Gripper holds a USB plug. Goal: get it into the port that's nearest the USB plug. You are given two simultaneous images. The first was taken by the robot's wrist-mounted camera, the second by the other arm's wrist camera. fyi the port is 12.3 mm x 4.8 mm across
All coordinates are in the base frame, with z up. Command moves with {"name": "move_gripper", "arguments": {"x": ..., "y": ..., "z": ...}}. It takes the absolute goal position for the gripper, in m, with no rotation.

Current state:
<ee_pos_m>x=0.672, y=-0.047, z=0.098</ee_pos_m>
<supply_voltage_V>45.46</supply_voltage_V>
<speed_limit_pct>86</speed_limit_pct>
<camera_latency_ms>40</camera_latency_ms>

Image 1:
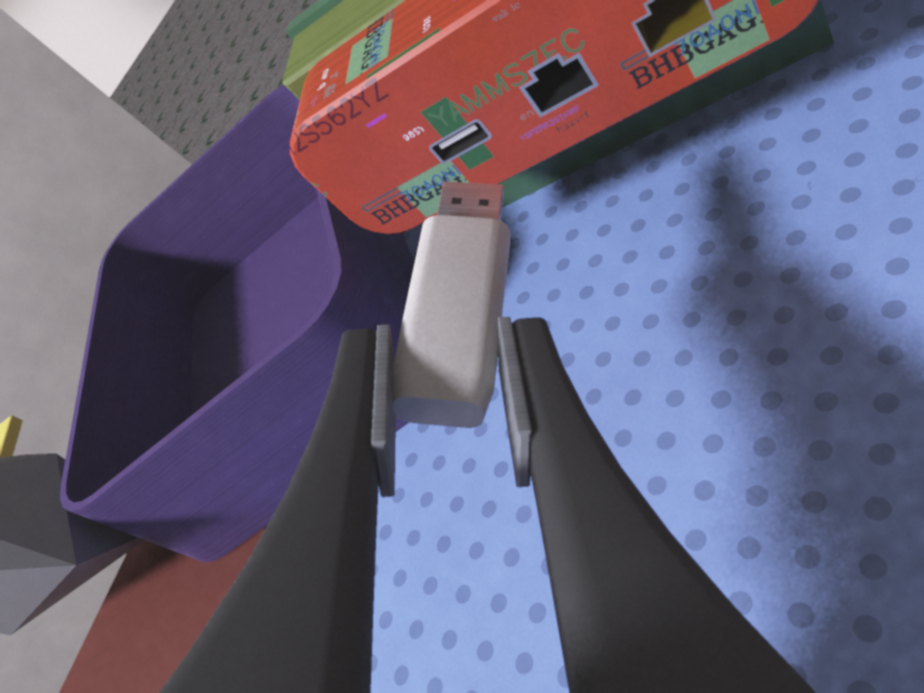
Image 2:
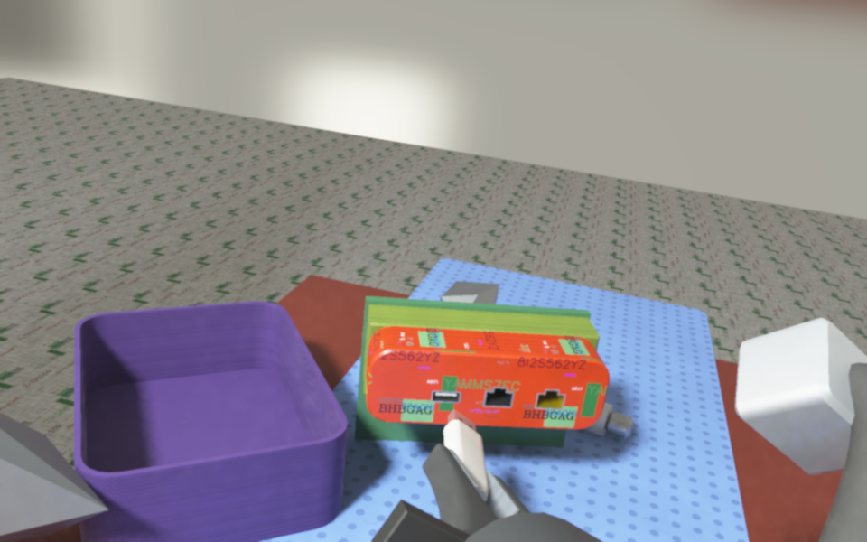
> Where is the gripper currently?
x=0.672, y=-0.047, z=0.098
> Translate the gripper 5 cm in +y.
{"name": "move_gripper", "arguments": {"x": 0.672, "y": 0.003, "z": 0.098}}
